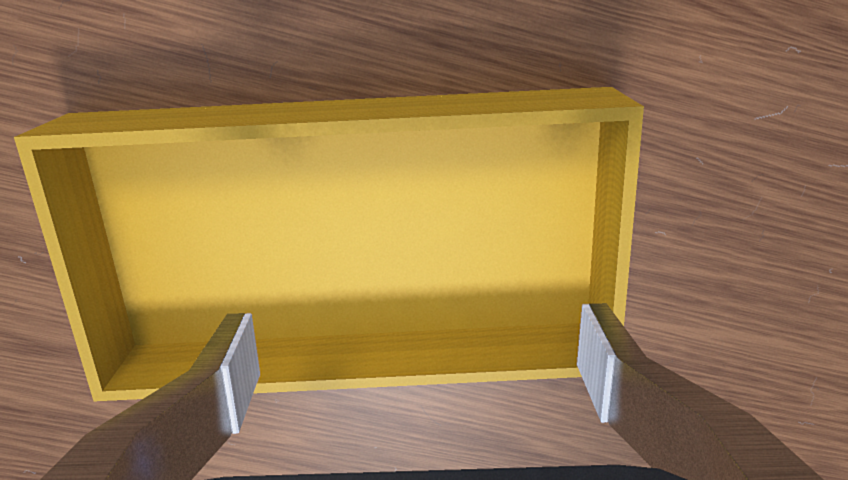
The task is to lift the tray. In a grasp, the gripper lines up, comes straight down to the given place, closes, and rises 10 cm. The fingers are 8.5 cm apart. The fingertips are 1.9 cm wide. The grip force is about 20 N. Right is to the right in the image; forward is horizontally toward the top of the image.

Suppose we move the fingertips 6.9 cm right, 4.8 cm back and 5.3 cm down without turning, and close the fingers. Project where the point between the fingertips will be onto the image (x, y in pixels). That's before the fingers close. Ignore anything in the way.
(603, 372)

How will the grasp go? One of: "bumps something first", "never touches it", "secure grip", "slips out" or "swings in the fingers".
bumps something first
